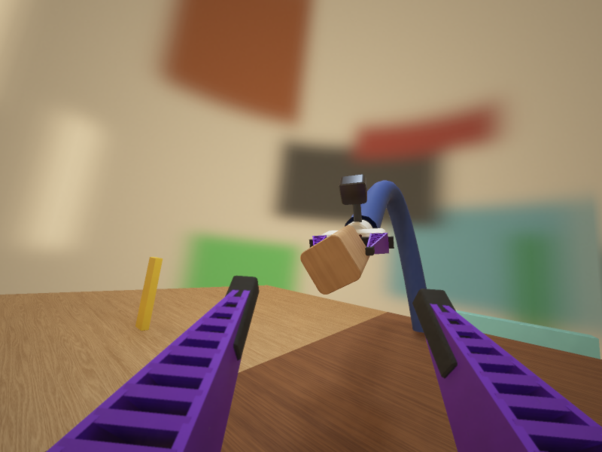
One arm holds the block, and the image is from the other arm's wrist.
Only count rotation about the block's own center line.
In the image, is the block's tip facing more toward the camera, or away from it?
Toward
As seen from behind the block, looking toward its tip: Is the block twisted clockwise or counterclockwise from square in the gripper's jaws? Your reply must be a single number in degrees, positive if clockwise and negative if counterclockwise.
+28
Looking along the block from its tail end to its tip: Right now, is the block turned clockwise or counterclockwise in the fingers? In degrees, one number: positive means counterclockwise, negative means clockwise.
-28
